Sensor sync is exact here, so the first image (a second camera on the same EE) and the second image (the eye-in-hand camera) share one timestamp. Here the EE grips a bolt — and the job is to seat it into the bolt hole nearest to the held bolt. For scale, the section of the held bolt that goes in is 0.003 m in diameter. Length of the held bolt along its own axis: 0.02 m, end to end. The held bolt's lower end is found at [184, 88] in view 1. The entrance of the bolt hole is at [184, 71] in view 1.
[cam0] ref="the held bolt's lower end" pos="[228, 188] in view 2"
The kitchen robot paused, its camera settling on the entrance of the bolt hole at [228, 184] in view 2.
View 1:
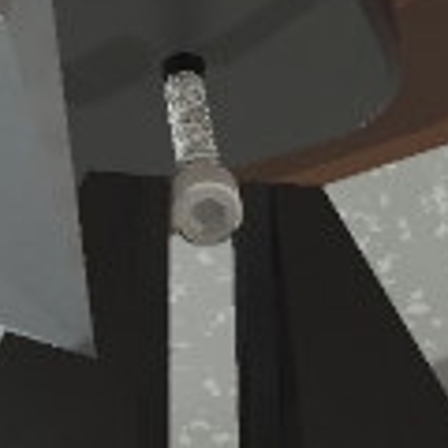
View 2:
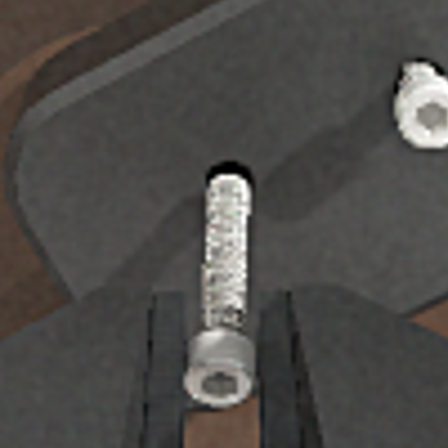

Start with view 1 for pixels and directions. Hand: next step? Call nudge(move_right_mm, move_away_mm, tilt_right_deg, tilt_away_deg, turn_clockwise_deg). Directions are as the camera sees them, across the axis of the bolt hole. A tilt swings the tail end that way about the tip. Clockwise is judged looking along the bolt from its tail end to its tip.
nudge(0.0, -0.2, -4, 20, 0)
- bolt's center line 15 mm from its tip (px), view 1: [201, 180]
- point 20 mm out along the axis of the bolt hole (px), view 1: [185, 281]
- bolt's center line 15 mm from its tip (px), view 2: [222, 331]
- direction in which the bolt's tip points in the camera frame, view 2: [0.04, -0.60, 0.80]
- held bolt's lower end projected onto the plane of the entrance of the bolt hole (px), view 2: [228, 181]
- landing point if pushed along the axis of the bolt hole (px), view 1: [184, 73]
